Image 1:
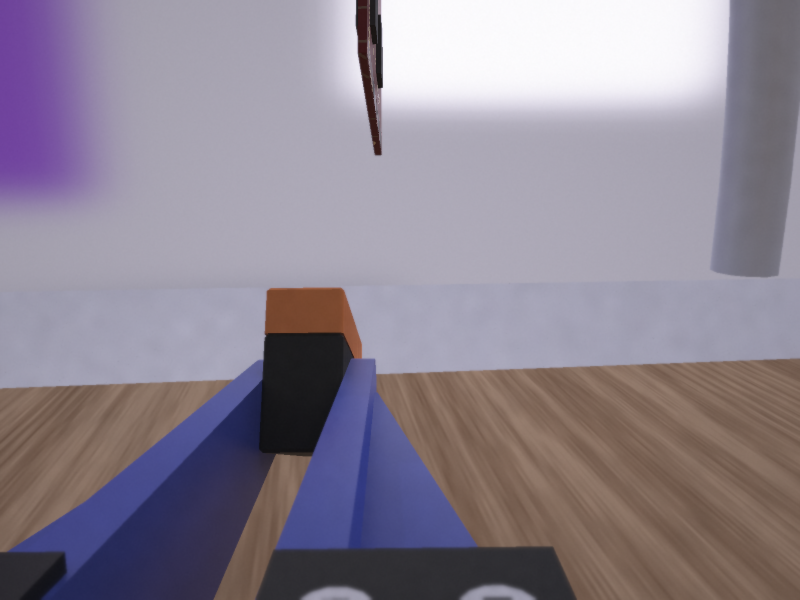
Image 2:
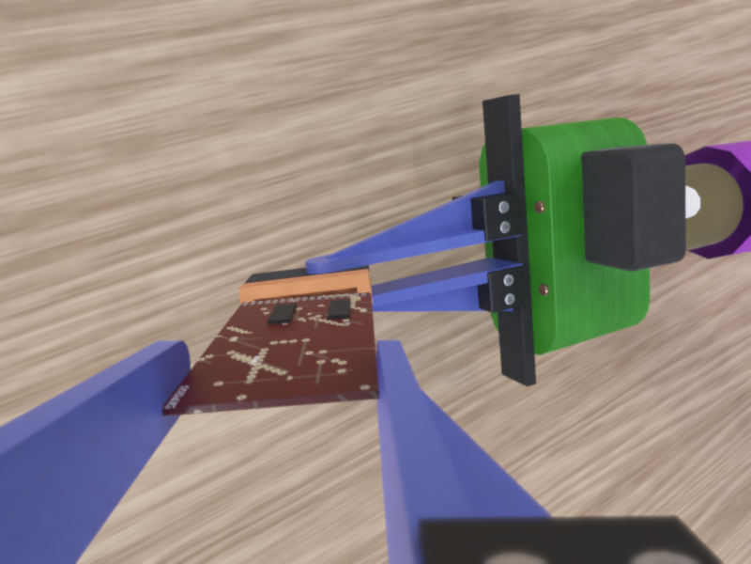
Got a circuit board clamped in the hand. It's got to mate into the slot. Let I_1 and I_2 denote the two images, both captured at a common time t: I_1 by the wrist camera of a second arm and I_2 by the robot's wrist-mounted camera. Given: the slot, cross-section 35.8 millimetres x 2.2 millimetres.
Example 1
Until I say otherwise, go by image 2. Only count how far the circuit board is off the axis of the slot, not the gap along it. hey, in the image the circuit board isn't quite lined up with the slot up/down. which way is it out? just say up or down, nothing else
up
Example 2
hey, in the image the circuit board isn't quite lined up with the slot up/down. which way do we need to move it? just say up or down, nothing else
down
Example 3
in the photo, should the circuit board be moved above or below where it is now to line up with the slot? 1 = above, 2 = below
2
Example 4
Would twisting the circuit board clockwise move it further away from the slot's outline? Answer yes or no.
Yes
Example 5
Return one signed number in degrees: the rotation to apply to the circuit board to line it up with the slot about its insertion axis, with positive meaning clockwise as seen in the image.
-2
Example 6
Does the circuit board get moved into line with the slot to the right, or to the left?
left
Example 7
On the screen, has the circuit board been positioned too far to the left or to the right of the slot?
It has been positioned too far to the right.
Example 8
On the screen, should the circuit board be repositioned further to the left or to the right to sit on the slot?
It should be repositioned further to the left.
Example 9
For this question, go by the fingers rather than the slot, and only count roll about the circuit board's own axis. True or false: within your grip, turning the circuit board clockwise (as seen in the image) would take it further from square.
False
